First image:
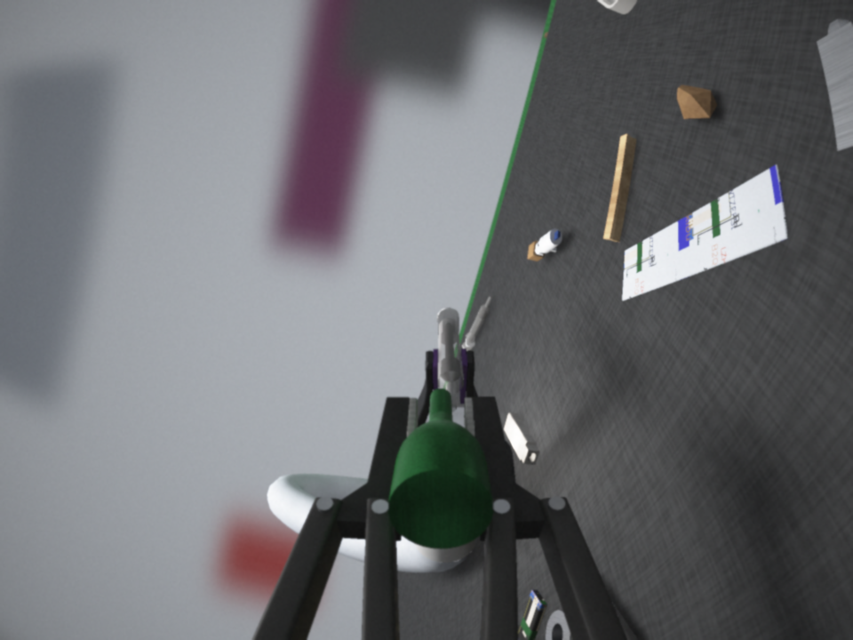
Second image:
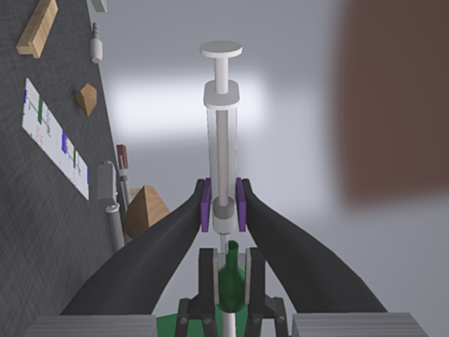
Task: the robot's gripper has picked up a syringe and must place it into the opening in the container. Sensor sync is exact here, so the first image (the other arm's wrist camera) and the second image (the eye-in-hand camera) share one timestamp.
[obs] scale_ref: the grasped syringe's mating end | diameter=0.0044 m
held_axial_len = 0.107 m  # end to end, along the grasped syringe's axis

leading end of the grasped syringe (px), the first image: (451,408)
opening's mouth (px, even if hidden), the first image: (440,397)
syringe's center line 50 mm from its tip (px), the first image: (449,355)
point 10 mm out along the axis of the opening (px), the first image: (440,387)
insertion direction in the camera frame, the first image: [-0.03, 0.24, -0.97]
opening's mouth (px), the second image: (231,246)
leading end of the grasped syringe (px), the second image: (224,252)
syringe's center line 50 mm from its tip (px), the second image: (223,182)
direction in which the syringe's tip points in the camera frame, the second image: [0.01, 0.78, 0.62]
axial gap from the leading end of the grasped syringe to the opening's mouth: 3.6 mm
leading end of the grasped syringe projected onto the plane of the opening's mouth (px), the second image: (224,255)
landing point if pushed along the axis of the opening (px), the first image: (452,412)

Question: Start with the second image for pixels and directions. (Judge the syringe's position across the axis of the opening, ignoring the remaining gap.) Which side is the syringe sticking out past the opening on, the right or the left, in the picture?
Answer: left

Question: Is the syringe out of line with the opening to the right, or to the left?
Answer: left

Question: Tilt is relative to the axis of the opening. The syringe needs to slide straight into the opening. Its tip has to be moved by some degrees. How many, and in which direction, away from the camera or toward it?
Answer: 5.2 degrees, away from the camera.

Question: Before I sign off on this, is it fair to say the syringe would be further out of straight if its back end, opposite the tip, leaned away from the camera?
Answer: Yes

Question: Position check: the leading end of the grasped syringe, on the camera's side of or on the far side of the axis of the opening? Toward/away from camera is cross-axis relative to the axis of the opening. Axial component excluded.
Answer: camera's side

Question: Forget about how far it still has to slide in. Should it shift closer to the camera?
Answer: No

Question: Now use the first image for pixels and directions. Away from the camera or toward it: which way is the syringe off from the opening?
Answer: away

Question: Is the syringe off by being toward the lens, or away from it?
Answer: Away from the lens, 6.0 mm.

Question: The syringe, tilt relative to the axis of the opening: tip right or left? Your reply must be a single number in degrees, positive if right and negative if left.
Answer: -0.4
